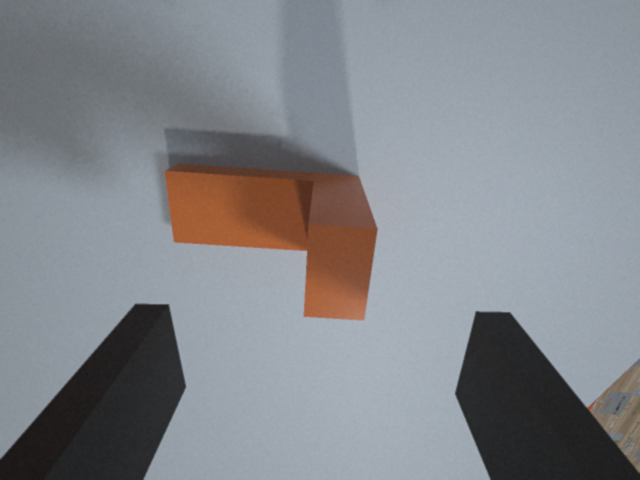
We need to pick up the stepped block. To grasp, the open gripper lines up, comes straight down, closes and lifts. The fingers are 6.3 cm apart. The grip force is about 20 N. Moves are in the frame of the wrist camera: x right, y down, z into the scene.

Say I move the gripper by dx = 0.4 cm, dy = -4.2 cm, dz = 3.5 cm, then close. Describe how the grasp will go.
It's held firmly, and lifts cleanly.

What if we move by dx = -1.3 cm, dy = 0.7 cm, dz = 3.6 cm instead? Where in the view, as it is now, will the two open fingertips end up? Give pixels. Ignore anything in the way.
(183, 333) and (376, 337)
